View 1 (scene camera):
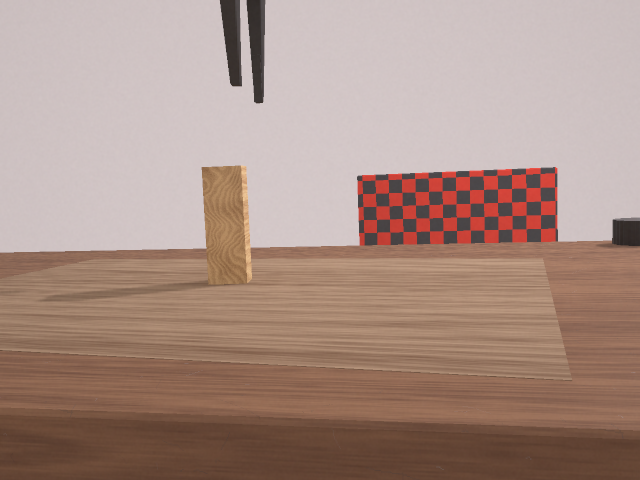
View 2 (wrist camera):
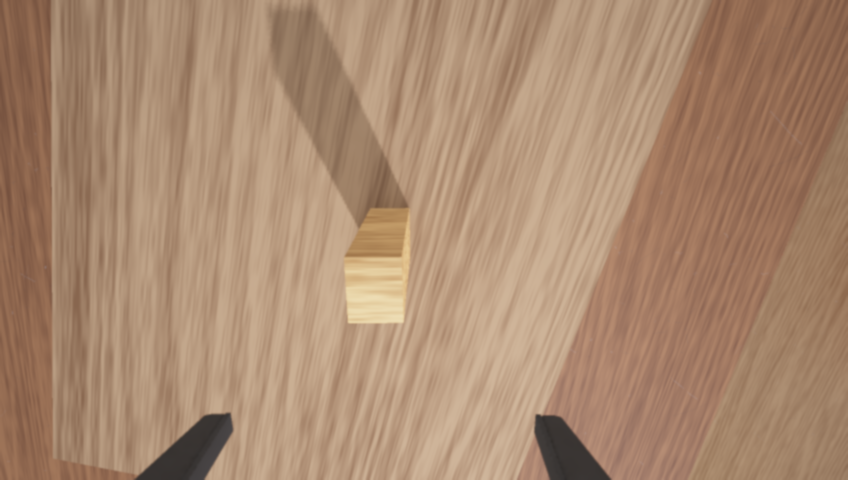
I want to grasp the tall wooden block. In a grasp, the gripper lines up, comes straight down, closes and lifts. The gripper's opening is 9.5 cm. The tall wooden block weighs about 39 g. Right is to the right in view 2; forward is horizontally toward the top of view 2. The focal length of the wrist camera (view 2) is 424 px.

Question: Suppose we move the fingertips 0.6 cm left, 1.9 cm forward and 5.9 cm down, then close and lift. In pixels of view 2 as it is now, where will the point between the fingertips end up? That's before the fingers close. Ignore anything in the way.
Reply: (380, 289)

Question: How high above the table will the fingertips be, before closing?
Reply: 8.5 cm

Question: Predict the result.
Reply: It's held firmly, and lifts cleanly.
